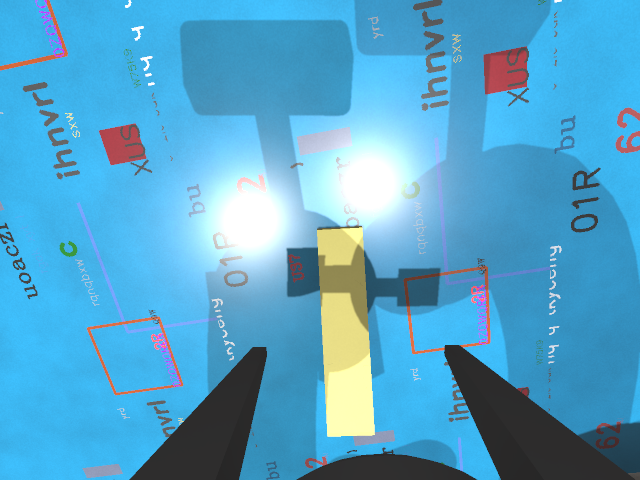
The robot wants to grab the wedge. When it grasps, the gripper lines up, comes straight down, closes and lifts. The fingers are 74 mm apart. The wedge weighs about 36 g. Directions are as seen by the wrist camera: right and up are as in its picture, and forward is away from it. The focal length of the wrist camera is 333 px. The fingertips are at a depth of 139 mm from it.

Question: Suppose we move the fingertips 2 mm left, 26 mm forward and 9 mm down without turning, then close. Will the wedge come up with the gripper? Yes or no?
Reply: Yes

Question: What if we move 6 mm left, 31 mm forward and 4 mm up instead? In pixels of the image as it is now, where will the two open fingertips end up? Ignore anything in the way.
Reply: [264, 323] and [409, 321]

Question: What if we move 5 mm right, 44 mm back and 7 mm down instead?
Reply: [260, 426] and [522, 425]
